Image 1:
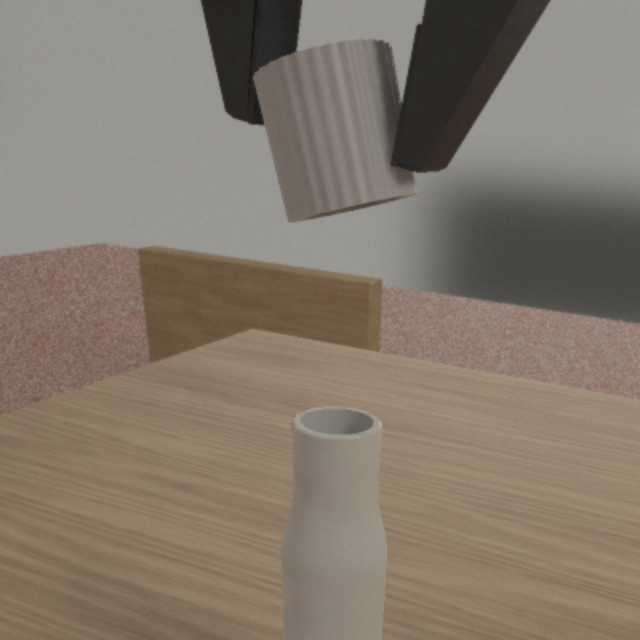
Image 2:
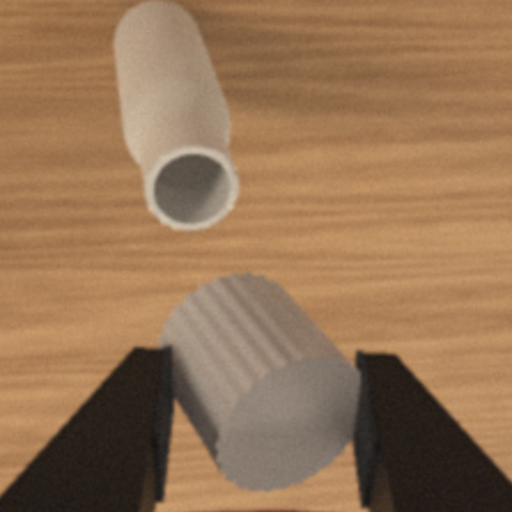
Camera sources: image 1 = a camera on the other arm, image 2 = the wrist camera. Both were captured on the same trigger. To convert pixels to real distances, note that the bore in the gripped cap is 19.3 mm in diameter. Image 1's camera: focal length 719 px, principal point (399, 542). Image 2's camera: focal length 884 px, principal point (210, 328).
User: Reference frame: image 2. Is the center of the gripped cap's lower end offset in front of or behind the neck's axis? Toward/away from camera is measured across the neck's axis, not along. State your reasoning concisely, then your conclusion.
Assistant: Image 2: leading end at (226, 338), neck at (192, 189)
Image 1: leading end at (352, 208), neck at (337, 421)
Let g be the gap along the axis, d the offset away from image 2's camera, and s the offset to the right in image 2
s ≈ -0.2 mm
In image 2 it looks 25.0 mm out along the axis: 0.46 g + 0.89 d = 25.0
In image 1 it looks 39.9 mm out along the axis: 0.94 g + 0.34 d + 0.09 s = 39.9
Solving: g = 39.7 mm, d = 7.6 mm
So: Behind
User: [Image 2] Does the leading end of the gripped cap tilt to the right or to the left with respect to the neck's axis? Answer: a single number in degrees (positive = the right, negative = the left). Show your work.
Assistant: Leading end at (226, 338)
20 mm back along its center line: (281, 411)
If it were straight, that would be at (245, 417)
The difference has a component of 37.2 px to the right
At about 6.74 px/mm, that's 37.2 / 6.74 = 5.5 mm
Its tail end leans asin(5.5 / 20) = 16° that way, so its leading end points to the left
So: -16
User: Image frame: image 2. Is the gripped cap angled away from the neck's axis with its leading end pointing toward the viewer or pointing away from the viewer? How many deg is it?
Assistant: Toward, 3 deg
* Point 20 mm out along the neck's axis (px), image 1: (339, 323)
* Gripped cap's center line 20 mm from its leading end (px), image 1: (327, 87)
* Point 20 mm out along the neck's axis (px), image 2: (204, 240)
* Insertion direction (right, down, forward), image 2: [-0.12, -0.58, 0.81]
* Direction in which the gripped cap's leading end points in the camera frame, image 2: [-0.40, -0.54, 0.74]
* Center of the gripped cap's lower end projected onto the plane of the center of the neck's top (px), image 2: (199, 222)
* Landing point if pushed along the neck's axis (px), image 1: (347, 409)
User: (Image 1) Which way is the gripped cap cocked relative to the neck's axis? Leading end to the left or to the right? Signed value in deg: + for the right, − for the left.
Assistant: 15
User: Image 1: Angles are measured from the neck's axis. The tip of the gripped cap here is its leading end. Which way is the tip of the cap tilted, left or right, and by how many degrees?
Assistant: Right, 15 degrees
